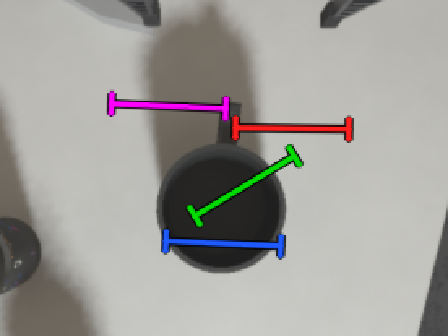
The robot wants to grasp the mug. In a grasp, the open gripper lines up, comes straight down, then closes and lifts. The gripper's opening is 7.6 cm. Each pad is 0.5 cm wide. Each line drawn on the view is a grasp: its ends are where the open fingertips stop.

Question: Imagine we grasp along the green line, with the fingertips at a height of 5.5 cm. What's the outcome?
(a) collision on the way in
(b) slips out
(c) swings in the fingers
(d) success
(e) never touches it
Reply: d
